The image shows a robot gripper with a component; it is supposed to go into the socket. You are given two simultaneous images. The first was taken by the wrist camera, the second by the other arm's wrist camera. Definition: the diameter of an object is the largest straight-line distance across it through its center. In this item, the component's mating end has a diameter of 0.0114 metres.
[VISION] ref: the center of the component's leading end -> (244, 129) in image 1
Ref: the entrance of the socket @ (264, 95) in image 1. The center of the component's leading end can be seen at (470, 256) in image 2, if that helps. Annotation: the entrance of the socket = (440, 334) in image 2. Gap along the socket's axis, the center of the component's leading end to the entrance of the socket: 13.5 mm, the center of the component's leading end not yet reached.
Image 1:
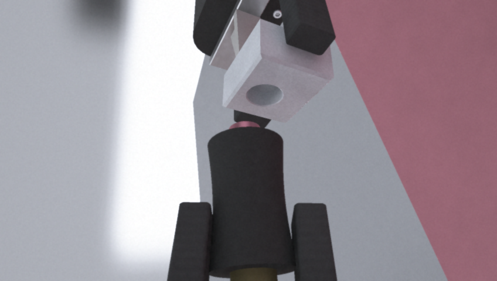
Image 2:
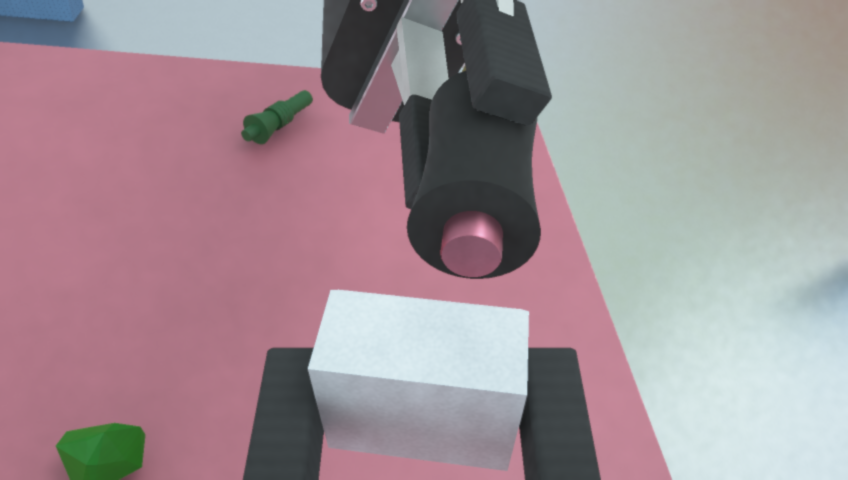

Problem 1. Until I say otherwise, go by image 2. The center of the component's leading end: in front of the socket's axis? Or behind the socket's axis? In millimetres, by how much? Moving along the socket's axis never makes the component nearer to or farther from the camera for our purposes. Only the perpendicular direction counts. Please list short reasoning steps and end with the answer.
Image 2: tip at (470, 256), socket at (440, 334)
Image 1: tip at (244, 129), socket at (264, 95)
Let g be the gap along the axis, d the offset away from image 2's camera, and s the offset to the right in image 2
s ≈ 3.7 mm
In image 2 it looks 14.7 mm out along the axis: 0.83 g - 0.55 d + 0.01 s = 14.7
In image 1 it looks -7.1 mm across the axis (right is positive): 0.9 d - 0.43 s = -7.1
Solving: g = 13.6 mm, d = -6.1 mm
=> In front, 6.1 mm
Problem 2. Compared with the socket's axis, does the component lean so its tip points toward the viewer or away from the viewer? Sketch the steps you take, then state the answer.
Tip at (470, 256)
30 mm back along its center line: (479, 159)
If it were straight, that would be at (482, 152)
The difference has a component of 7.7 px away from the viewer
At about 3.55 px/mm, that's 7.7 / 3.55 = 2.2 mm
Its rear end leans asin(2.2 / 30) = 4° that way, so its tip points toward the viewer
=> Toward
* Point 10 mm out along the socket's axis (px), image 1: (264, 119)
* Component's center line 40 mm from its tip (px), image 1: (251, 246)
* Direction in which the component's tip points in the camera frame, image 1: [-0.06, -0.88, 0.47]
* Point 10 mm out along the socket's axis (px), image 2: (446, 289)
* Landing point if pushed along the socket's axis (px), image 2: (464, 316)
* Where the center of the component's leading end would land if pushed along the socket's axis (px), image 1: (245, 97)
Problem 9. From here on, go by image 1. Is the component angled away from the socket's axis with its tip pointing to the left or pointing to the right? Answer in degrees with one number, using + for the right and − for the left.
-4
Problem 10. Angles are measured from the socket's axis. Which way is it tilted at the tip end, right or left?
left
